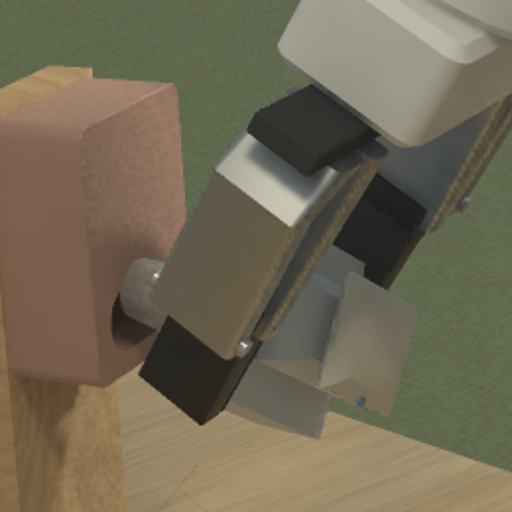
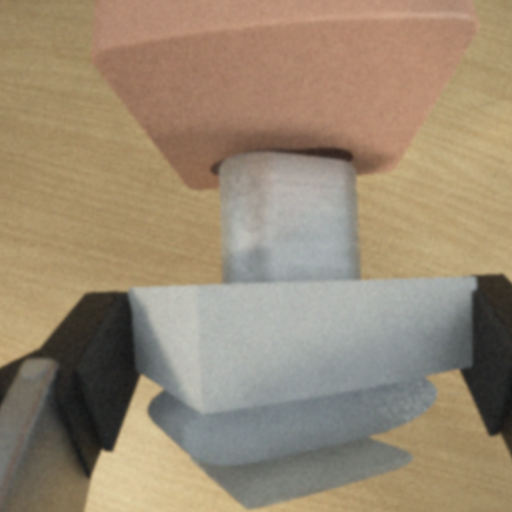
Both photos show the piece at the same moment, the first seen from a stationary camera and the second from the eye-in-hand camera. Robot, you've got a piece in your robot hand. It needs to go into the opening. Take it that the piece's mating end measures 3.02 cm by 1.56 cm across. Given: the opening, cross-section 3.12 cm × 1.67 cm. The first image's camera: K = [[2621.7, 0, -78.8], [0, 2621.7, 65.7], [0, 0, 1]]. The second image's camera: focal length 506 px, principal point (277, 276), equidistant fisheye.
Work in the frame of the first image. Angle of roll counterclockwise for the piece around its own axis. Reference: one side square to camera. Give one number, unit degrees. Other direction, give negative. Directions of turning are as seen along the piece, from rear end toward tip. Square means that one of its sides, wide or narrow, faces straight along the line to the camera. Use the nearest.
-6

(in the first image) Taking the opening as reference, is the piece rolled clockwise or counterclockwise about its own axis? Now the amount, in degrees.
30° clockwise

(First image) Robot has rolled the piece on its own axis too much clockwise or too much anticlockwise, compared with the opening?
clockwise

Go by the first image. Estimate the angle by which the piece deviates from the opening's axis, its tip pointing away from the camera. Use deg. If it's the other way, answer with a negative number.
1

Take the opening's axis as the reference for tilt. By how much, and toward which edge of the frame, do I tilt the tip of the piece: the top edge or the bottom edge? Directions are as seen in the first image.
6° toward the bottom edge

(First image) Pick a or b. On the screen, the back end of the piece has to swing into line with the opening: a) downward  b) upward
b

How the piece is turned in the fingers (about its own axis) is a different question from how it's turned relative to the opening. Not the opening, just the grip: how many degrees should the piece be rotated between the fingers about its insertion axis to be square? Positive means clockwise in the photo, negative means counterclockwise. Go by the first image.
-31°

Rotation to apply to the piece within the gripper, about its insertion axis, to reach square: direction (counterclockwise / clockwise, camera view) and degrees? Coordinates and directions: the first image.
counterclockwise, 31°
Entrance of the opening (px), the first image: (141, 308)
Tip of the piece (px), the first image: (148, 293)
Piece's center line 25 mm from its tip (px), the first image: (234, 313)
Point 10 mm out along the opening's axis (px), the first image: (176, 312)
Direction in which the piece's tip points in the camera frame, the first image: [-0.80, -0.15, 0.58]
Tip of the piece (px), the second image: (289, 164)
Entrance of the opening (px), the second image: (281, 163)
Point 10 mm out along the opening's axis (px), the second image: (286, 208)
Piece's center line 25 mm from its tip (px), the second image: (294, 285)
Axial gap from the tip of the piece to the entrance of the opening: 1.5 mm
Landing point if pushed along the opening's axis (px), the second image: (289, 157)
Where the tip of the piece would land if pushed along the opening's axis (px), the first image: (143, 293)

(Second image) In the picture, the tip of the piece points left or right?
right
